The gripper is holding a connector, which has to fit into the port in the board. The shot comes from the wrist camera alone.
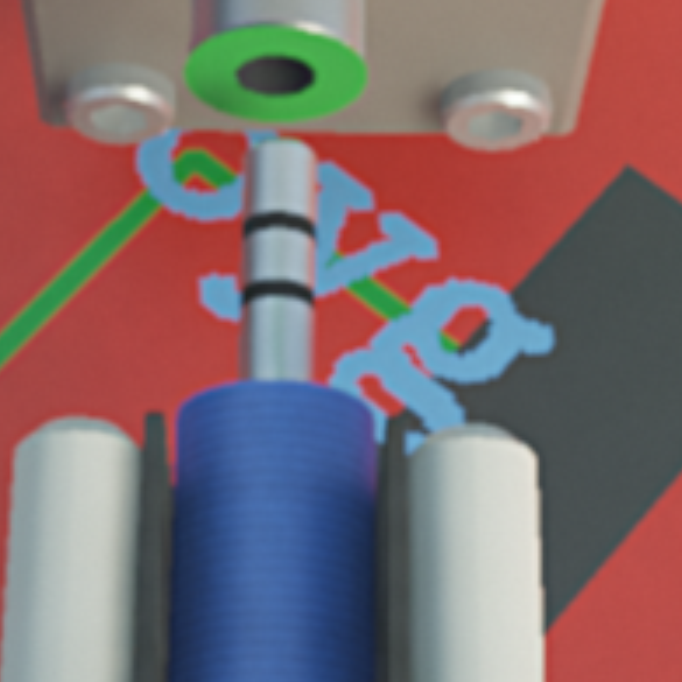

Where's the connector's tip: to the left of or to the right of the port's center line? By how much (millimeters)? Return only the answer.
right, 0.2 mm
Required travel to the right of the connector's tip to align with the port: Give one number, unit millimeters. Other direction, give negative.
-0.2
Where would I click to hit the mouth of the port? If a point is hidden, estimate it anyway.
(275, 75)
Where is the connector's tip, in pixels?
(279, 150)
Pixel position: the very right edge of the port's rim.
(317, 75)
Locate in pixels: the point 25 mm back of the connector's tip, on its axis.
(271, 654)
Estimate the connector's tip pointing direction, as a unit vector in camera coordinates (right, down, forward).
[0.02, -0.90, 0.44]
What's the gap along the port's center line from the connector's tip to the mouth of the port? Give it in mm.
4.2 mm
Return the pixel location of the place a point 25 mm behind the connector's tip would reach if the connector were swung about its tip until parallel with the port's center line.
(271, 654)
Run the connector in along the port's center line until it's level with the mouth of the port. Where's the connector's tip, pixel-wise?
(280, 74)
